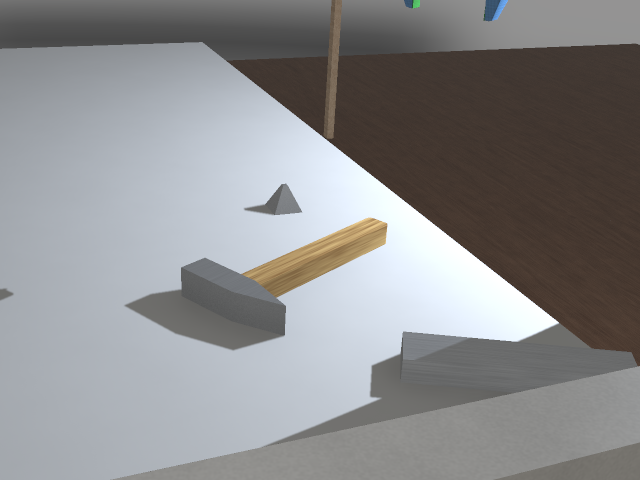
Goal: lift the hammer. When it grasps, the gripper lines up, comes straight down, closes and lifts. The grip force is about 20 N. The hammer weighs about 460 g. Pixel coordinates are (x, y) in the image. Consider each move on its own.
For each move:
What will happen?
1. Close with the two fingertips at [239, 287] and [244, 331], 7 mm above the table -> A finger hits the hammer on the way in.
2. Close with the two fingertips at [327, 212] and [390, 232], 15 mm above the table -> It swings in the fingers, since they grip too far from its center of mass.
